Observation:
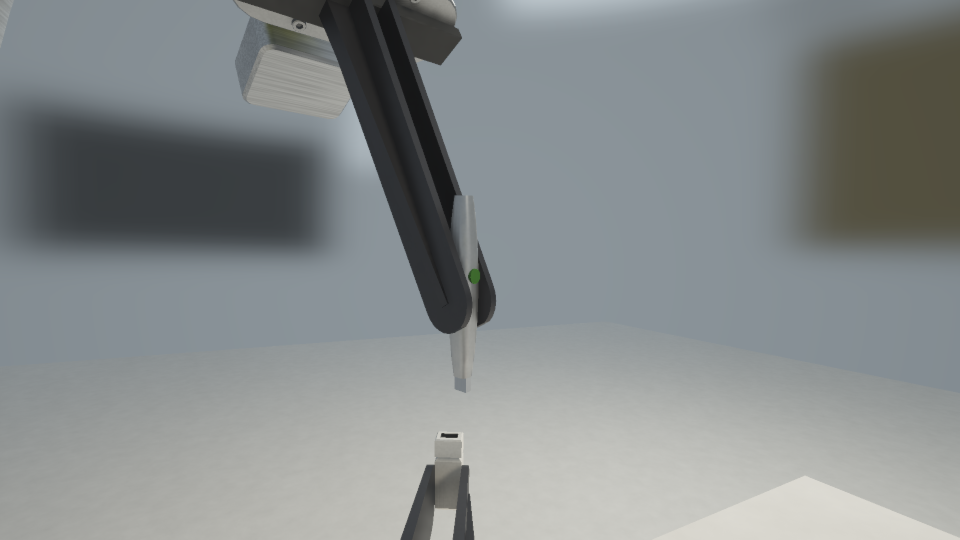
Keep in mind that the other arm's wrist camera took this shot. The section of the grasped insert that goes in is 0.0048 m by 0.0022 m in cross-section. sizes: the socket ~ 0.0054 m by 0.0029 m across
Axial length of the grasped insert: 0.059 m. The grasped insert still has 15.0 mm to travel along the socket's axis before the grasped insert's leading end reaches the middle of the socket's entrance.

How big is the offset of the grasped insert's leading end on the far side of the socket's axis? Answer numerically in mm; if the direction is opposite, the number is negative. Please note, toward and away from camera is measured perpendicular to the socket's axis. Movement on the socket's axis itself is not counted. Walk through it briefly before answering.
Tip at (462, 390), socket at (449, 435)
Gap along the axis ≈ 15.0 mm
Pushed straight in, it lands at (462, 436)
Its miss has a component of 0.8 px to the near side
Scale that way ≈ 1.55 px/mm
Offset = 0.8 / 1.55 = 0.5 mm
Answer: -0.5
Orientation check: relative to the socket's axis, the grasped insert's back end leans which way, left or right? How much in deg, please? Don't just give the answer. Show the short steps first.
Tip at (462, 390)
50 mm back along its center line: (463, 227)
If it were straight, that would be at (463, 227)
The difference has a component of 0.0 px right
At about 3.39 px/mm, that's 0.0 / 3.39 = 0.0 mm
Its back end leans asin(0.0 / 50) = 0° that way
Answer: 0°
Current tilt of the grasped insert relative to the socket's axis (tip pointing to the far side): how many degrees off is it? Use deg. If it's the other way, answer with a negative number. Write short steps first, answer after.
If it were straight, the grasped insert would be seen about 68° from end-on
It's seen about 68° from end-on
Its back end leans 68 - 68 = 0°
Answer: 0
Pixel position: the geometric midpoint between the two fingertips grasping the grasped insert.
(469, 327)
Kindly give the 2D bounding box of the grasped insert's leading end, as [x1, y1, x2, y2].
[454, 387, 470, 393]
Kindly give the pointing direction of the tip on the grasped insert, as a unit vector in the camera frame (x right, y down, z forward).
[-0.01, 0.99, 0.12]
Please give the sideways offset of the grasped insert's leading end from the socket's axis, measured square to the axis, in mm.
4.0 mm
